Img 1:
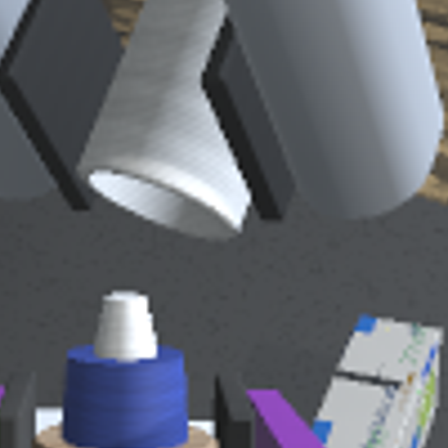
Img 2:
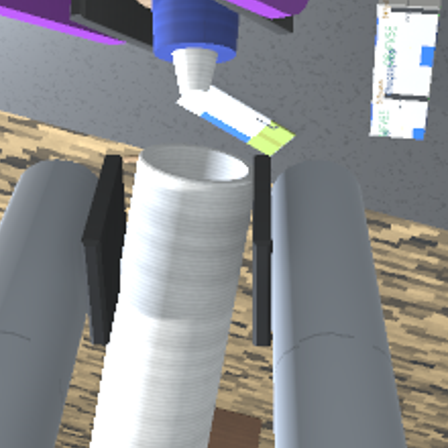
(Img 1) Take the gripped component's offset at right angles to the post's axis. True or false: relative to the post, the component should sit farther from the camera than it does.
False
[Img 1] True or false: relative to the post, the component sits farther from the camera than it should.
True
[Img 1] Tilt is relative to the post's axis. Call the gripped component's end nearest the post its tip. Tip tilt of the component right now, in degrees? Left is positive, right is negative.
+21°
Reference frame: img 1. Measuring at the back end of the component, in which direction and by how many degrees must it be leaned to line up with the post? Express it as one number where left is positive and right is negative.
+21°
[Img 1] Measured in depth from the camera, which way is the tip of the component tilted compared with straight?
Toward the camera
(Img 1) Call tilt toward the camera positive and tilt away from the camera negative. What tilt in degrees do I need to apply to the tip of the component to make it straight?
-18°
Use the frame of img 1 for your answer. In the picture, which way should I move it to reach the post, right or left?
left
